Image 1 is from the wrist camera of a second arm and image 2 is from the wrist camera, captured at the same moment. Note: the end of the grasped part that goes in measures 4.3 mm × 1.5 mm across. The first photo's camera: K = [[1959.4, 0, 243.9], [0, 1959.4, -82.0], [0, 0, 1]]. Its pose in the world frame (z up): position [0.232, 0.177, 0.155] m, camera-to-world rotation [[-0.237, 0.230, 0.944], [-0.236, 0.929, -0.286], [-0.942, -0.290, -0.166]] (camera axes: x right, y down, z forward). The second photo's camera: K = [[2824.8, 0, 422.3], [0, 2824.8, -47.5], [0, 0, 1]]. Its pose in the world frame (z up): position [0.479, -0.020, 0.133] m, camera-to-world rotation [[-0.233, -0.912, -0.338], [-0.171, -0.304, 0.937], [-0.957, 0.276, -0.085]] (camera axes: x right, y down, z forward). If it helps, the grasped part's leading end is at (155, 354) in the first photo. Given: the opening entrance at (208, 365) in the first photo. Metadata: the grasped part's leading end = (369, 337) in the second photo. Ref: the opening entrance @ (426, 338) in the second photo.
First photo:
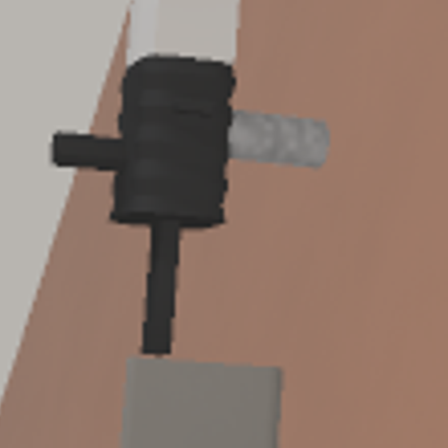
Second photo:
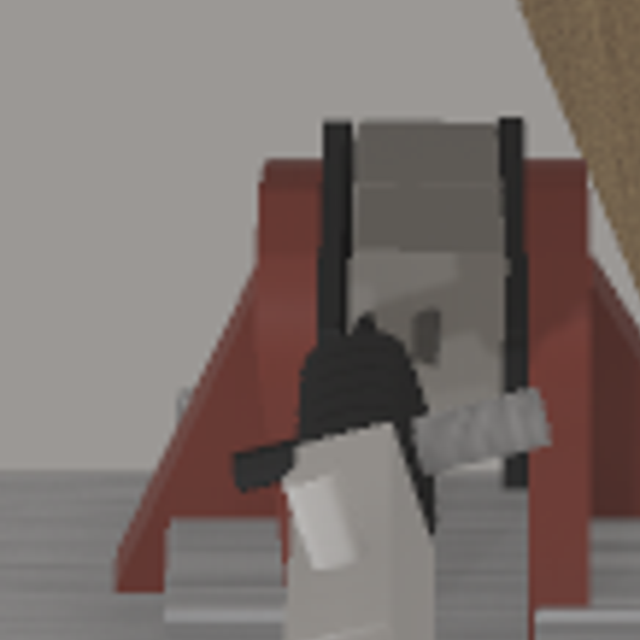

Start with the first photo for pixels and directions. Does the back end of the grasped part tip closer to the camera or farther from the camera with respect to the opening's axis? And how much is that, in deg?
0.0°

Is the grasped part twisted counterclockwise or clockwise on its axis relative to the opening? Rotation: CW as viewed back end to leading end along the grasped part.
Counterclockwise

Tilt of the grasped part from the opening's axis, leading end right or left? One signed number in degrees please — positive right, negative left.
0.0

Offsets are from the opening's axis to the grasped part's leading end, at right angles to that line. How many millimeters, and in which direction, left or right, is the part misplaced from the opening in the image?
4.1 mm, left
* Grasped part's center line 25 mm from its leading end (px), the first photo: (181, 35)
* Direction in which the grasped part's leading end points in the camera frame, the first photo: [-0.07, 0.96, -0.25]
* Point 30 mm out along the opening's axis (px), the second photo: (429, 562)
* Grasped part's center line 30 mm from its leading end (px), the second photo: (364, 561)
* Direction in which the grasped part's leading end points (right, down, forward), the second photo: [-0.01, -0.35, 0.94]
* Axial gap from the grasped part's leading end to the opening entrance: 0.5 mm
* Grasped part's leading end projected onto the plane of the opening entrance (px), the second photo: (369, 333)
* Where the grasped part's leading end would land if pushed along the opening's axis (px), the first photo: (154, 361)
